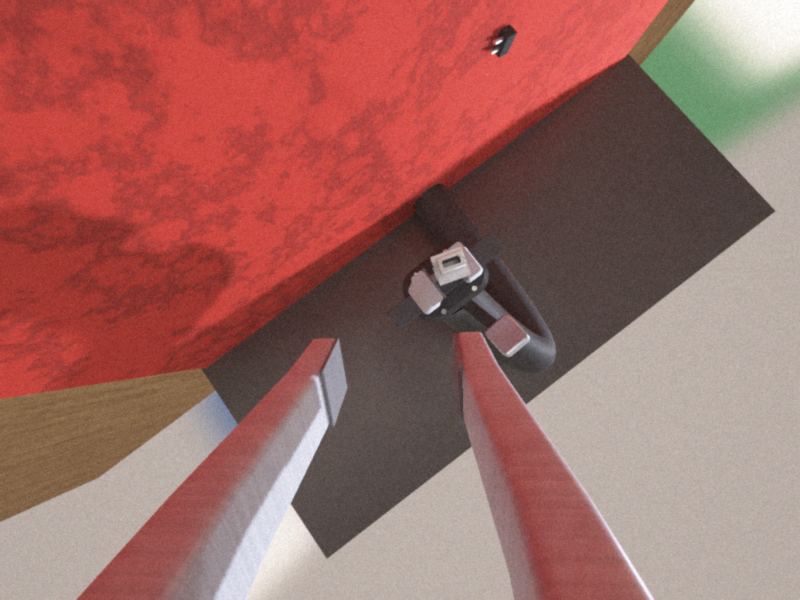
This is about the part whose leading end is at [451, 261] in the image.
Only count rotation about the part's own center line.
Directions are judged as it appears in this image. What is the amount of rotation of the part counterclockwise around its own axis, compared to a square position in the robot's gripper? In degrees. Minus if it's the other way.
-18
